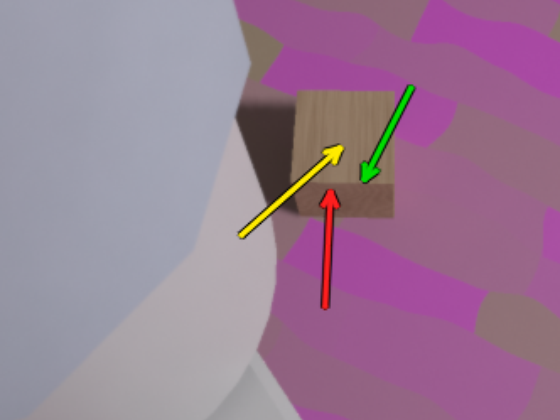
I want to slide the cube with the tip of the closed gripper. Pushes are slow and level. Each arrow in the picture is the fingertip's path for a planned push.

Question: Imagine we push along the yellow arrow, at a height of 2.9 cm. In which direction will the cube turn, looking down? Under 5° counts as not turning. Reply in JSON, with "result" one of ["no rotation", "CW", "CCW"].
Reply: {"result": "no rotation"}
